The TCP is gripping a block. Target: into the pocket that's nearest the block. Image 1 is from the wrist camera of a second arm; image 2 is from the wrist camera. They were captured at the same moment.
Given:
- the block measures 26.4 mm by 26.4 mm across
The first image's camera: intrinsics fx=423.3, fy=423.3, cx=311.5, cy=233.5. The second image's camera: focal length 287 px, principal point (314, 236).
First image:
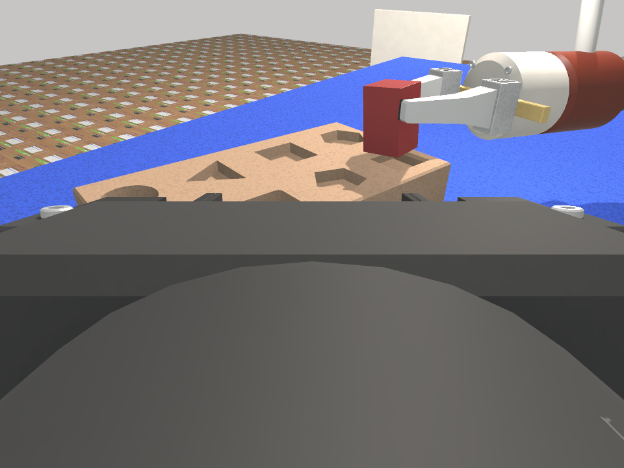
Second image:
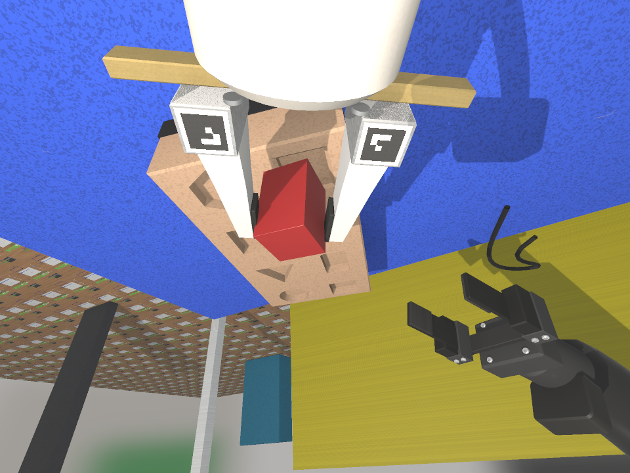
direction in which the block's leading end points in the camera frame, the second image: [0.02, -0.84, 0.55]
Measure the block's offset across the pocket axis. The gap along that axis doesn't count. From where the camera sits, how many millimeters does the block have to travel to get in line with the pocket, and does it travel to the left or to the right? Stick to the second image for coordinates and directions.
6 mm, to the right
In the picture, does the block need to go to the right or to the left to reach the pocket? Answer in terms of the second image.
It needs to go to the right.
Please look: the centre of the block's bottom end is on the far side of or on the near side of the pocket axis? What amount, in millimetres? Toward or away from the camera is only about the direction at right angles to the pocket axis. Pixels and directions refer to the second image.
1 mm to the far side
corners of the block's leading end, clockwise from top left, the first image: (363, 151), (384, 141), (417, 147), (397, 158)
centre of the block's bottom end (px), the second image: (295, 181)
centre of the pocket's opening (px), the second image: (305, 173)
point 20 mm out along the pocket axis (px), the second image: (307, 199)
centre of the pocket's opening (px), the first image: (396, 158)
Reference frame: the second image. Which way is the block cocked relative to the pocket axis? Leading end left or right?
right
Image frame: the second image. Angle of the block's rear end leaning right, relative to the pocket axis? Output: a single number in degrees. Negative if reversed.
-5
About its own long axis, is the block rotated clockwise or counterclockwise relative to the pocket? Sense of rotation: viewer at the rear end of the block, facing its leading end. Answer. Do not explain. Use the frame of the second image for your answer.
counterclockwise
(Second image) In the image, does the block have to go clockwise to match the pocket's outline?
Yes.
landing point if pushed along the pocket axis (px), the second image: (295, 175)
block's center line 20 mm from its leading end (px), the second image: (293, 208)
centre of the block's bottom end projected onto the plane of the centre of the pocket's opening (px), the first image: (389, 155)
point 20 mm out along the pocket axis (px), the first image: (400, 129)
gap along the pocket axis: 5 mm
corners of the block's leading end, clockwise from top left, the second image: (263, 171), (307, 158), (325, 190), (285, 200)
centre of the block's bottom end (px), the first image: (390, 149)
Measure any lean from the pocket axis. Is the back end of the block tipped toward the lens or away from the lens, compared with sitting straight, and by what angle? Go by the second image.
Away from the lens, 2°
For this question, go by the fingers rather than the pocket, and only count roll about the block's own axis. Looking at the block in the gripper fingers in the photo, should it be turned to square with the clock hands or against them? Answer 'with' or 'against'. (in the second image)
with
